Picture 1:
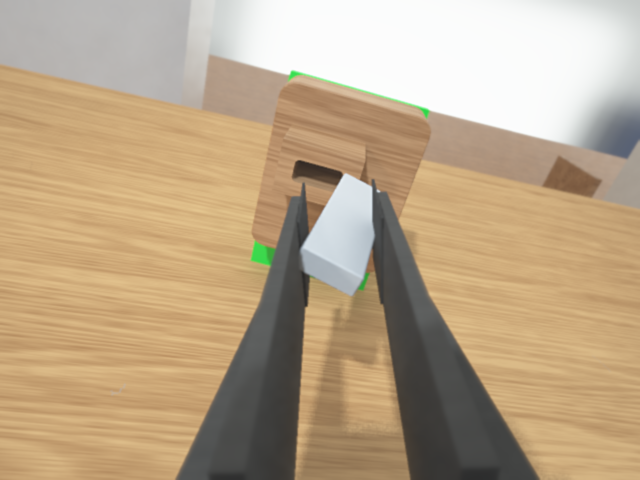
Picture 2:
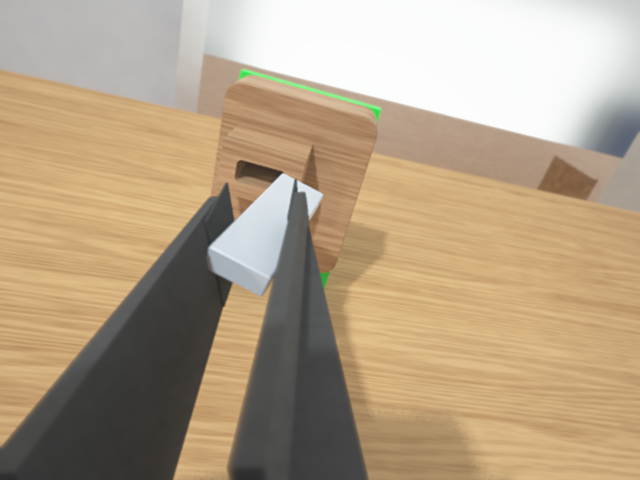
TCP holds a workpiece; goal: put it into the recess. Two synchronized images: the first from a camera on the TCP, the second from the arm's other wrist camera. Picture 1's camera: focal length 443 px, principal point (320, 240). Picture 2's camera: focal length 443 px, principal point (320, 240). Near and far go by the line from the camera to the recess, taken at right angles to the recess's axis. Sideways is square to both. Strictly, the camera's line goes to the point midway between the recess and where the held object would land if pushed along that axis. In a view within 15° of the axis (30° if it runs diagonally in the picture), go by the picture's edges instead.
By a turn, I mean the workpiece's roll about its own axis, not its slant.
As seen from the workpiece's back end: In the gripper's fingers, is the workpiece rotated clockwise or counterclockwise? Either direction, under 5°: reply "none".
clockwise

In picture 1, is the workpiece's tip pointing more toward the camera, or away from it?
away

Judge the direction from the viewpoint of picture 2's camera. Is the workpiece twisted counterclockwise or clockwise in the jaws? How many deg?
28° clockwise
